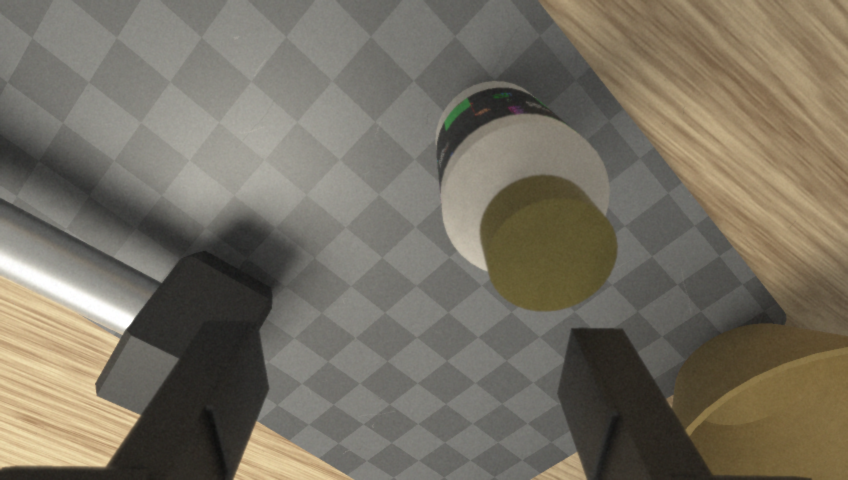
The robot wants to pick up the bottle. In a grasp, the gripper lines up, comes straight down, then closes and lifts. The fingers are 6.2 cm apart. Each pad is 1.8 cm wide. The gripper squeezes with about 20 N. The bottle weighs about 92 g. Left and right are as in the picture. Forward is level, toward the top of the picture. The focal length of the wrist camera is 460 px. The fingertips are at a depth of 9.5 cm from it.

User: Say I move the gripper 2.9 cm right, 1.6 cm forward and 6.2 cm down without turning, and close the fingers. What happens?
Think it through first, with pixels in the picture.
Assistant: Open fingertips: (412, 178) and (611, 183)
Their height above the table: 4.7 cm
Way in: clear.
The fingers overlap it by 4.9 cm from their tips.
Width at the pads: 4.4 cm
Once gripped, the pads press on it head-on.
Weight: about 92 g
Center of mass: (509, 174), 0.0 cm horizontally from the middle of where it's gripped
The pads can hold that.
Answer: It's held firmly, and lifts cleanly.
